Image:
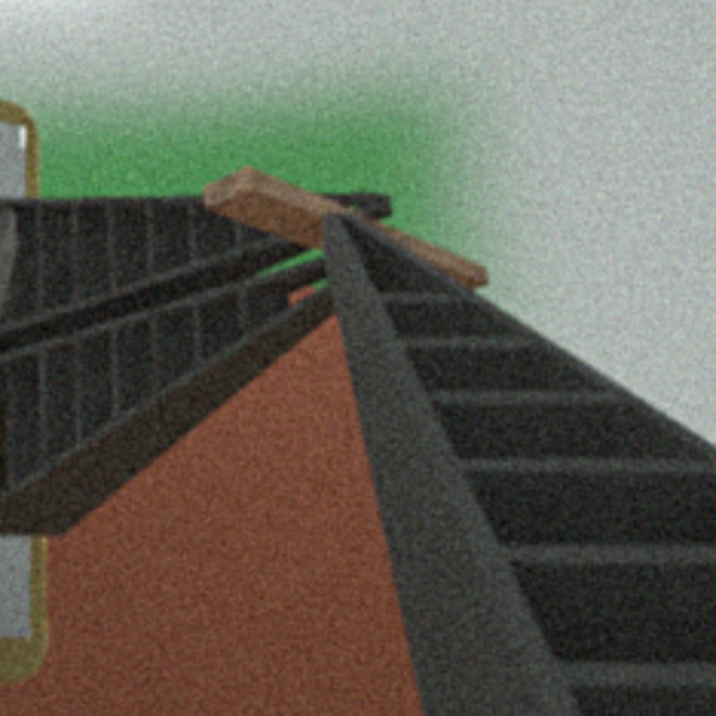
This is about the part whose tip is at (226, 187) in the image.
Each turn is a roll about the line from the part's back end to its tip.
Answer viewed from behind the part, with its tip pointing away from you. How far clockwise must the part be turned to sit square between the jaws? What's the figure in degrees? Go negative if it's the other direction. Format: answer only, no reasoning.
-9

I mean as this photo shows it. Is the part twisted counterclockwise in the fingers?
yes

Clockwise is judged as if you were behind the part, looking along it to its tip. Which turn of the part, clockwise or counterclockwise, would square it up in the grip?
counterclockwise
